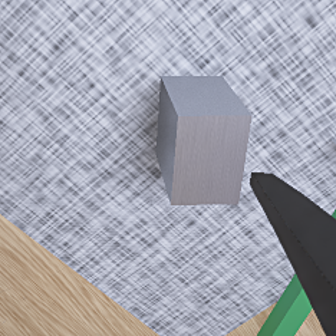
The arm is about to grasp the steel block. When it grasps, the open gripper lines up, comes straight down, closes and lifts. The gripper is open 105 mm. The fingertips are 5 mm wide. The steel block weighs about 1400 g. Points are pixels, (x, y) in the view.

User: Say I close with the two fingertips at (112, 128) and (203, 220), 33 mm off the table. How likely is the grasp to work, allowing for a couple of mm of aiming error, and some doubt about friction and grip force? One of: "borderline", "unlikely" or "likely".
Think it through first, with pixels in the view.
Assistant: Way in: clear.
The fingers overlap it by 30 mm from their tips.
They meet a corner or a slope.
That's too steep for friction to hold.
Answer: unlikely
